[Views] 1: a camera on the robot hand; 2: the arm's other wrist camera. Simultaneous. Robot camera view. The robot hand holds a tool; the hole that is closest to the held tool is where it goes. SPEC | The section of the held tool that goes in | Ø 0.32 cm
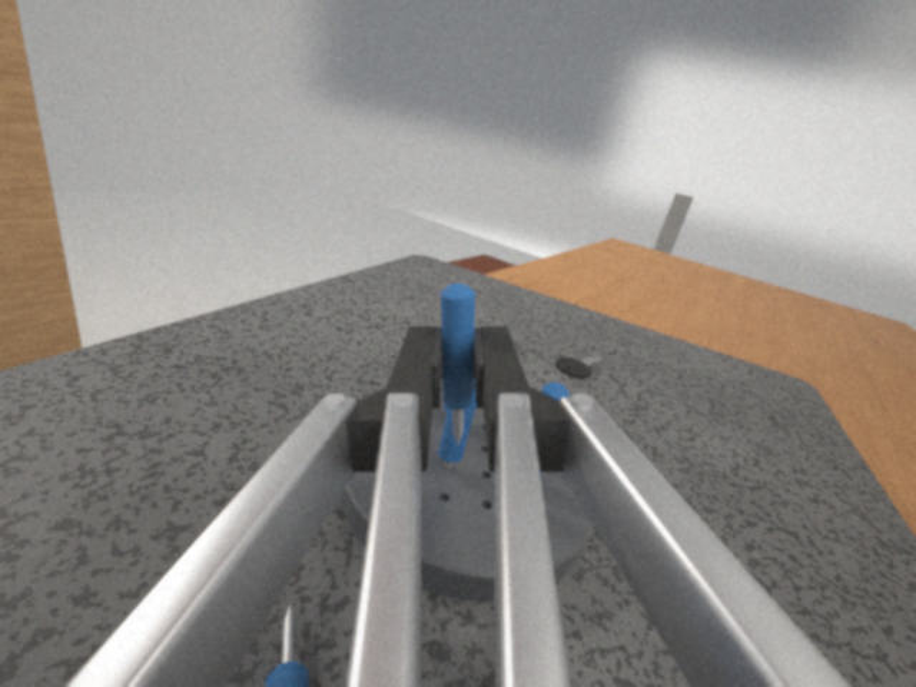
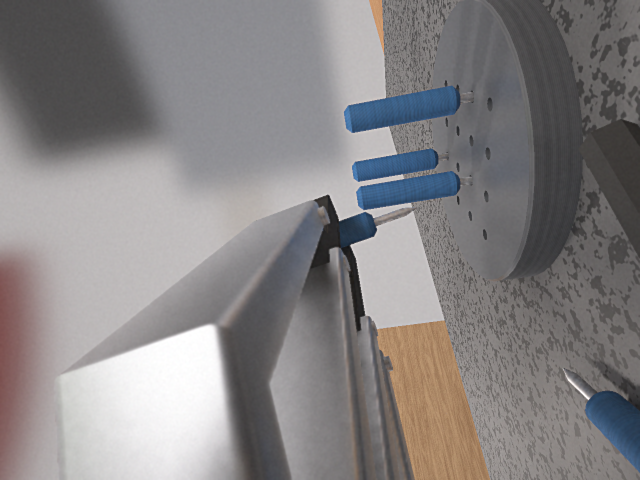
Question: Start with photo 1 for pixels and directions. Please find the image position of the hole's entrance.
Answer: (444,497)

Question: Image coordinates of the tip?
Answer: (457,444)

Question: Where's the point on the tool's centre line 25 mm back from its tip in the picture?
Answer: (457,383)

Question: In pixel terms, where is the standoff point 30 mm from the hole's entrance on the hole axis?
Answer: (460,433)

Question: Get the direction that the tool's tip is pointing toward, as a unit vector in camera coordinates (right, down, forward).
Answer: [0.00, 0.89, 0.45]

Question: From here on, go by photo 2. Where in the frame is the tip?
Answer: (417,207)

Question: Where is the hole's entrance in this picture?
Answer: (486,196)

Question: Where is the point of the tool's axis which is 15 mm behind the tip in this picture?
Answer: (378,221)

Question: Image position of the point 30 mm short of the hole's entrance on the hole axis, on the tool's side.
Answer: (404,209)

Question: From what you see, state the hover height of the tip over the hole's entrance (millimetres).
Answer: 25.3

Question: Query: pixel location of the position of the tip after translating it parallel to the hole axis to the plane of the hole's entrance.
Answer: (486,196)

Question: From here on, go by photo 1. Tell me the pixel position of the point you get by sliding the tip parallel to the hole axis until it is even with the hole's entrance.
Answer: (444,497)

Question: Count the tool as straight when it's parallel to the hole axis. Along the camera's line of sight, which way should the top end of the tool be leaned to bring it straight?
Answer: Away from the camera

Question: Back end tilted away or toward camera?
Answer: toward

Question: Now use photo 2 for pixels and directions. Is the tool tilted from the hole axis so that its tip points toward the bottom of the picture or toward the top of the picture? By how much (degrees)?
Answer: 11° up

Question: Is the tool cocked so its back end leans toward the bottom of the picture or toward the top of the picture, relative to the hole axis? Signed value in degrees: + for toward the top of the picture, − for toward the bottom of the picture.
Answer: -11
